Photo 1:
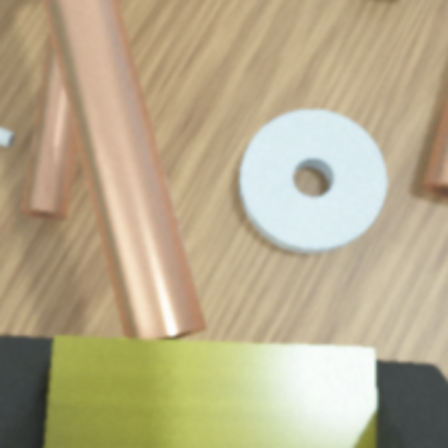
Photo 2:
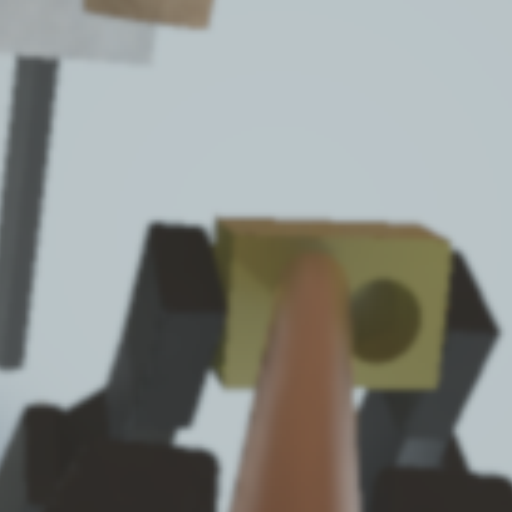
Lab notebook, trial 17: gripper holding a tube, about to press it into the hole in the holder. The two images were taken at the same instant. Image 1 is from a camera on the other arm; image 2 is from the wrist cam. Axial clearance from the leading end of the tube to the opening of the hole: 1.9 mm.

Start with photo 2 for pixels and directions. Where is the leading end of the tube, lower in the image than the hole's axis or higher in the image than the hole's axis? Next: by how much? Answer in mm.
higher, 7.2 mm
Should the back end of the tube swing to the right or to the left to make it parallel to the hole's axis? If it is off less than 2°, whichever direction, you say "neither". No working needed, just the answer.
right
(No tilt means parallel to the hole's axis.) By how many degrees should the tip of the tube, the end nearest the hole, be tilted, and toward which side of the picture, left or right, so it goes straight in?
17.1° to the left
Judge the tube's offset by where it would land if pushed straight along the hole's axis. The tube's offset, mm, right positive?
-12.2 mm
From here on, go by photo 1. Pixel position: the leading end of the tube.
(167, 339)
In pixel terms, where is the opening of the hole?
(262, 352)
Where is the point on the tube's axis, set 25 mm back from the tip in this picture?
(125, 177)
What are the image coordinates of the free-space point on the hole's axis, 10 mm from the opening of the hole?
(263, 278)
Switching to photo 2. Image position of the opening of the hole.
(380, 321)
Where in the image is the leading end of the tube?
(313, 286)
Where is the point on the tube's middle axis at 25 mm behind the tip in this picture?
(309, 327)
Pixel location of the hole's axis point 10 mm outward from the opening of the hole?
(400, 337)
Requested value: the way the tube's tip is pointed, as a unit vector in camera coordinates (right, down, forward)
[0.05, -0.19, 0.98]
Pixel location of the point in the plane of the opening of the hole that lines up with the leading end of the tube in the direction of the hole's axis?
(310, 284)
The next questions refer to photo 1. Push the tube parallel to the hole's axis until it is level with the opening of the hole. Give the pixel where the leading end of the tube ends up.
(166, 352)
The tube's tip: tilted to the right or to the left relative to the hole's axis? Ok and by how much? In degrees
right, 16.9°
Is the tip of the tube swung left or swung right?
It's swung right.
